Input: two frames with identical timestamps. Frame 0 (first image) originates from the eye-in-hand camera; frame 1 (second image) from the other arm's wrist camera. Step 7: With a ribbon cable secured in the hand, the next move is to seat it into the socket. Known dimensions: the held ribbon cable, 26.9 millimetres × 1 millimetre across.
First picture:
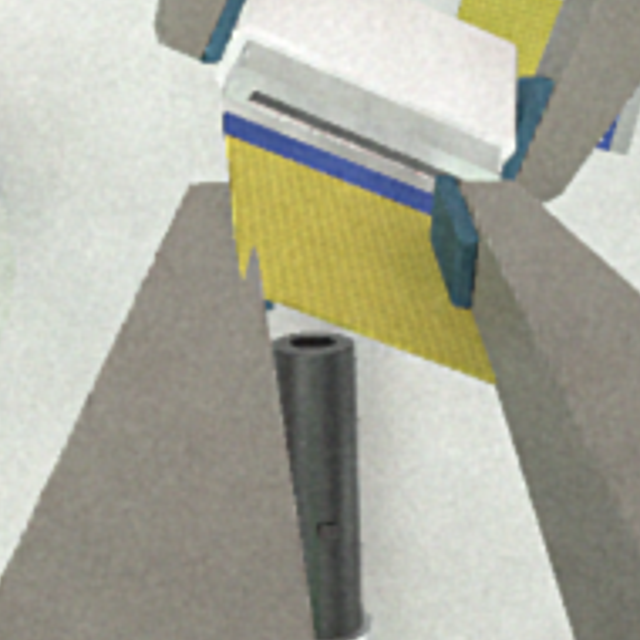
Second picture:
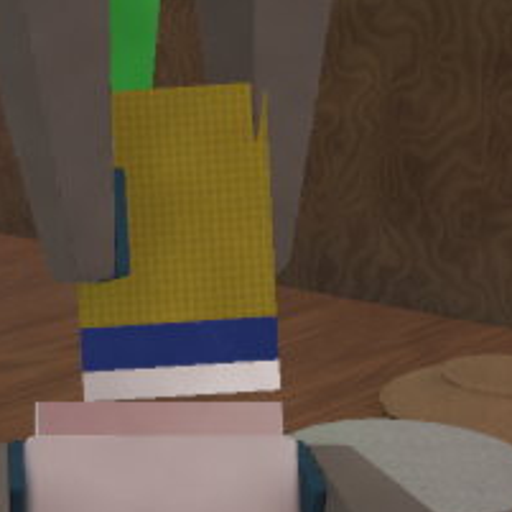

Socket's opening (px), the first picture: (359, 142)
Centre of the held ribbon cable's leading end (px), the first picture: (328, 142)
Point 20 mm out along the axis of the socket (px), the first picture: (342, 266)
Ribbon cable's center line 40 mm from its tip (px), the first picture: (375, 330)
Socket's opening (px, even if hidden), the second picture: (155, 410)
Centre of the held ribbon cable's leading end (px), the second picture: (181, 395)
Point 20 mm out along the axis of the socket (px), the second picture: (150, 276)
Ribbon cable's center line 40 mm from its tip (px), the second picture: (165, 98)
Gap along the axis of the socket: 2.1 mm
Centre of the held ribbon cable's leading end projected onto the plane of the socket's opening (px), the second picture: (182, 410)
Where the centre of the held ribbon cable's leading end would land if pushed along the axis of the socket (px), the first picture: (330, 130)

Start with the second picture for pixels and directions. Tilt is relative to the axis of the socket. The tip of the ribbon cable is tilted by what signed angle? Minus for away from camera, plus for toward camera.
-20.0°

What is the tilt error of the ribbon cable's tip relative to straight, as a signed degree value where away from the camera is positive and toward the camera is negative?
+20.0°

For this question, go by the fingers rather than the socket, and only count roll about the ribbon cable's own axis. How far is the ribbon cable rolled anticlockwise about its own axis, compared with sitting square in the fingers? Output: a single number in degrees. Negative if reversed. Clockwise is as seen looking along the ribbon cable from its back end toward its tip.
-23.9

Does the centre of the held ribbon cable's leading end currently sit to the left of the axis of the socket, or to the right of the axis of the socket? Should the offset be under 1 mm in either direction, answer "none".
Right
